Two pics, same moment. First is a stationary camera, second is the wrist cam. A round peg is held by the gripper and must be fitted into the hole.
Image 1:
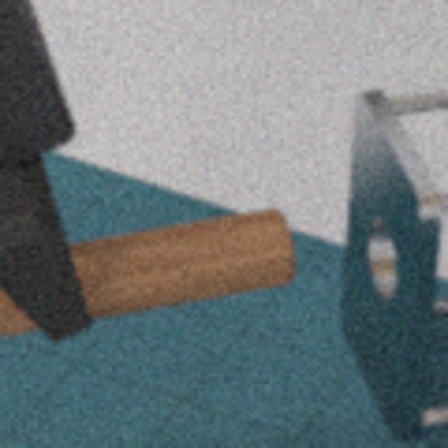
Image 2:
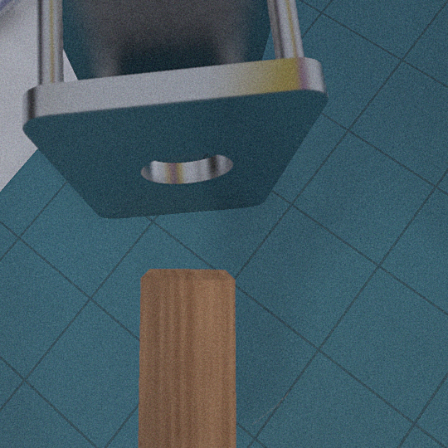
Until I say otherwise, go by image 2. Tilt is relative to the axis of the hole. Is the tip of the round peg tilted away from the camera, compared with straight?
No
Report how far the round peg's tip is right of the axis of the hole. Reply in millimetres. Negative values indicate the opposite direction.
-1.8
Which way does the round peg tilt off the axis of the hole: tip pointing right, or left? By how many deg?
5.2° right
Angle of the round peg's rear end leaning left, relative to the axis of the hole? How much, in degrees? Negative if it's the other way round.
+5.2
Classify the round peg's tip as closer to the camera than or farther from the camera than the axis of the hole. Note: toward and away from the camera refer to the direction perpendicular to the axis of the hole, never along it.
closer
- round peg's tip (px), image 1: [289, 244]
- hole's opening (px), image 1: [382, 258]
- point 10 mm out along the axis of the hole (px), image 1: [346, 264]
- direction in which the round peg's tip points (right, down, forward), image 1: [0.97, -0.17, 0.20]
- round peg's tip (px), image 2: [187, 269]
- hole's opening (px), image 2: [186, 169]
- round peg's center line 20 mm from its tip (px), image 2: [187, 363]
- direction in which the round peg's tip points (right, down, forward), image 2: [0.01, -0.99, 0.11]
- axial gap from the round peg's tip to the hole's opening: 25.4 mm
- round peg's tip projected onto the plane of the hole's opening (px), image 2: [178, 160]
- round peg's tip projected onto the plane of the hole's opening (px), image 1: [381, 231]
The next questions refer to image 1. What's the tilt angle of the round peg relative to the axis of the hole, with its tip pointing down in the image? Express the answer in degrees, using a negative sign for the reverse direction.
-2.1
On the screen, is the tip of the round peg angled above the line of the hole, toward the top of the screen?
Yes
